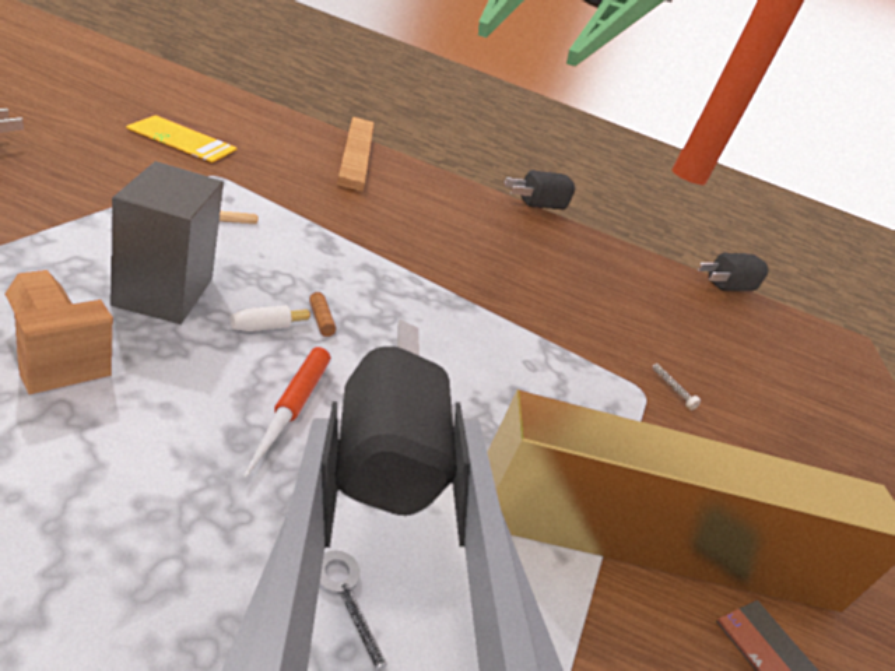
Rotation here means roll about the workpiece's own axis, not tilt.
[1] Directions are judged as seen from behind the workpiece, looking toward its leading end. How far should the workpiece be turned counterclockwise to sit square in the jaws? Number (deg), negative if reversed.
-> 29
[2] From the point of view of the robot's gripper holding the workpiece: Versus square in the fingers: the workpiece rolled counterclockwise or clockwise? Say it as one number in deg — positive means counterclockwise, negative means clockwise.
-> -29
